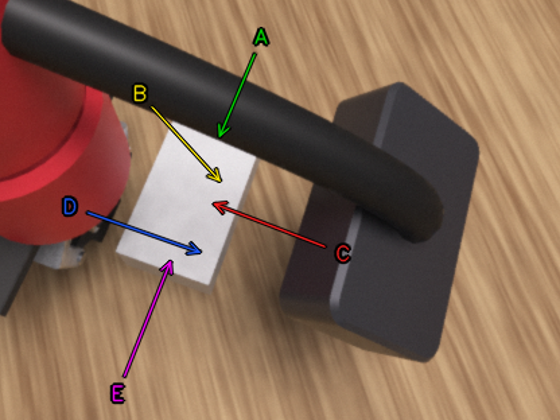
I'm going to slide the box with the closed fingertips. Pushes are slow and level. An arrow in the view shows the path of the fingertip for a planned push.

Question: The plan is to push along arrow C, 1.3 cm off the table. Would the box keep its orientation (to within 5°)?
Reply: Yes
